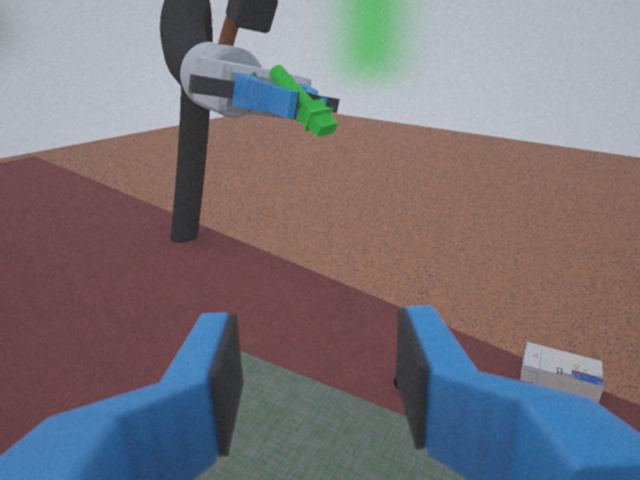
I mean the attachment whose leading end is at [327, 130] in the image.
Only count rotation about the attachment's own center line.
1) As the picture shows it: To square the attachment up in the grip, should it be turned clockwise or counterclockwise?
clockwise

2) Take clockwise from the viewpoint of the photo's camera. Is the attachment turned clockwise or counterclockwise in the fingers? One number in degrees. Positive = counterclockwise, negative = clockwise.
10
